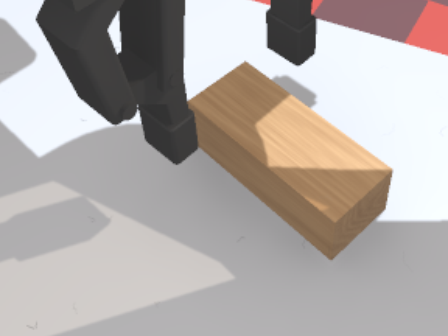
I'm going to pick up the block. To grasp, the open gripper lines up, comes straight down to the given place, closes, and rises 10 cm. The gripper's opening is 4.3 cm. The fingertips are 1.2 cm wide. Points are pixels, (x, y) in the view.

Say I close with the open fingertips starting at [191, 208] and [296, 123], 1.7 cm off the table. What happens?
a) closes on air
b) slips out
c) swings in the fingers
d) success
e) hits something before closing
e
